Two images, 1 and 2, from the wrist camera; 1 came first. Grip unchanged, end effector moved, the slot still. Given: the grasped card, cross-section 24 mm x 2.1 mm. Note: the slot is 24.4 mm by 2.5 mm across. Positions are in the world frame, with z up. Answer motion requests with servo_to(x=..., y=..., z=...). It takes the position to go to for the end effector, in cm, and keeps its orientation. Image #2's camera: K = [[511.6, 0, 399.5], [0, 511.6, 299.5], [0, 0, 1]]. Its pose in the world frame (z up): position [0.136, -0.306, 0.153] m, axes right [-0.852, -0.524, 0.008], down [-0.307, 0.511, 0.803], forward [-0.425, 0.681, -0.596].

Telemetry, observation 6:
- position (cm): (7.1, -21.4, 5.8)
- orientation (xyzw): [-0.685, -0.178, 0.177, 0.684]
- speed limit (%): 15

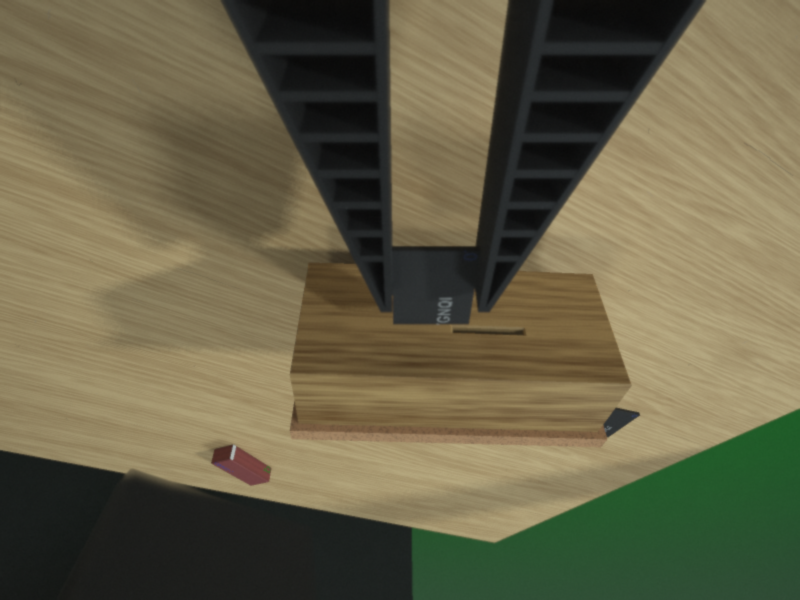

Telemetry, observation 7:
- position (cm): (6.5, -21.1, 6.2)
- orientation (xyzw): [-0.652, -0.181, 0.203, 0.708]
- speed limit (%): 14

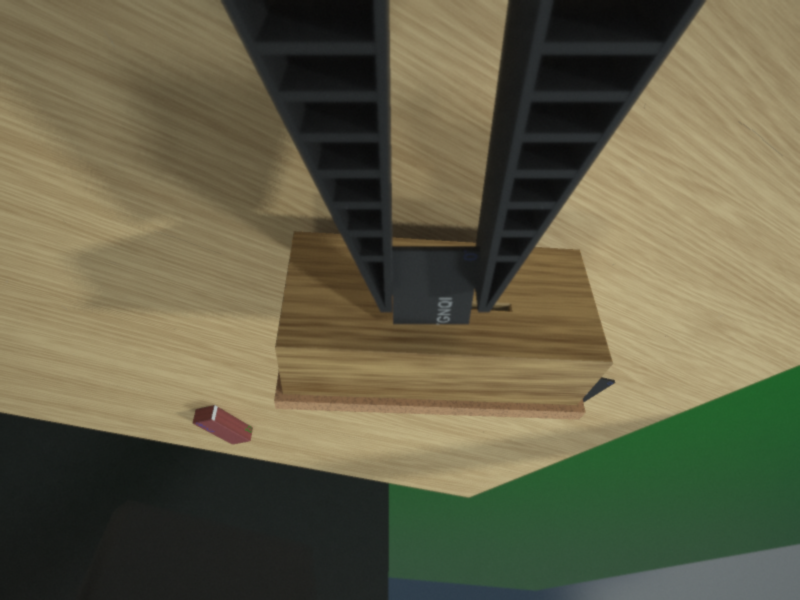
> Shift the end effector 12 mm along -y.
servo_to(x=6.5, y=-22.3, z=6.2)
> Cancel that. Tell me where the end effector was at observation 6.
(7.1, -21.4, 5.8)
